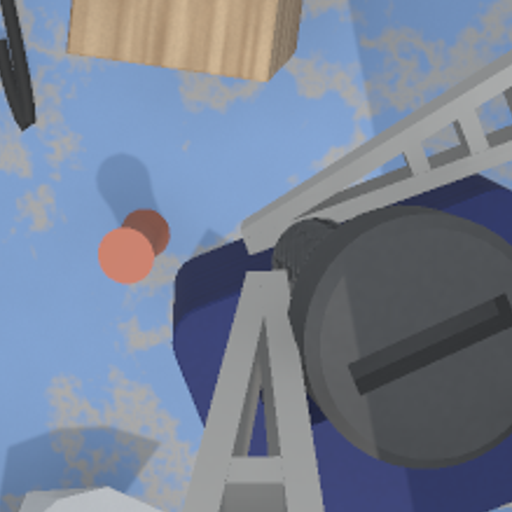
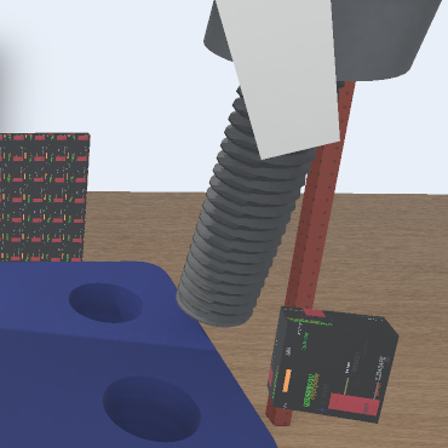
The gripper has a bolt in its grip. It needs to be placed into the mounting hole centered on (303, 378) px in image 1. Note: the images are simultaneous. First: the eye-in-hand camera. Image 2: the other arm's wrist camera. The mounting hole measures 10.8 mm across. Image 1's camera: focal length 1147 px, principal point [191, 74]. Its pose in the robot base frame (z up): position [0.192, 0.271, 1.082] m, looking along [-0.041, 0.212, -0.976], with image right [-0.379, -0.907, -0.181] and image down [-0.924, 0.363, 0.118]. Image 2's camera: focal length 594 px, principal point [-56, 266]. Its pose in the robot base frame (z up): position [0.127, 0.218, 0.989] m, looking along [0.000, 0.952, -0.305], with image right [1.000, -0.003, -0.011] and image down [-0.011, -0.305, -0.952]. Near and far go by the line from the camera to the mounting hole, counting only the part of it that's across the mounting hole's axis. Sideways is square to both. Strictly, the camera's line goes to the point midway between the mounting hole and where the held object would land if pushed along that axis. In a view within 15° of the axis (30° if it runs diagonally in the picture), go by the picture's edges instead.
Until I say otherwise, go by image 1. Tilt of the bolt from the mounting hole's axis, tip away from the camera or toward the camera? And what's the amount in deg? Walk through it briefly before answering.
Tip at [314, 261]
30 mm back along its center line: [390, 314]
If it were straight, that would be at [356, 334]
The difference has a component of 4.3 px toward the camera
At about 11.85 px/mm, that's 4.3 / 11.85 = 0.4 mm
Its back end leans asin(0.4 / 30) = 1° that way, so its tip points away from the camera
=> away, 1°
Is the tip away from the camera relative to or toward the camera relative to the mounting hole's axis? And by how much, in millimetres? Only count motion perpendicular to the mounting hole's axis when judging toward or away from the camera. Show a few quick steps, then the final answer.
Image 1: tip at [314, 261], mounting hole at [303, 378]
Image 2: tip at [212, 305], mounting hole at [105, 301]
Let g be the gap along the axis, d the offset away from image 1's camera, and s the offset to the right in image 1
s ≈ 6.3 mm
In image 1 it looks -11.3 mm out along the axis: 0.31 g + 0.95 d - 0.07 s = -11.3
In image 2 it looks 1.8 mm out along the axis: 0.85 g - 0.17 d - 0.5 s = 1.8
Solving: g = 3.3 mm, d = -12.5 mm
=> toward, 12.5 mm
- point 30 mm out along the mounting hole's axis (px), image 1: [340, 484]
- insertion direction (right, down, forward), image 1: [-0.01, -0.04, 1.00]
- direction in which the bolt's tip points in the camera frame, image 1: [-0.10, 0.01, 0.99]
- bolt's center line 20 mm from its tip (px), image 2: [258, 172]
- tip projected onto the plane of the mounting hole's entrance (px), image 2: [207, 324]
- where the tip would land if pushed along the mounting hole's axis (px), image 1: [311, 255]
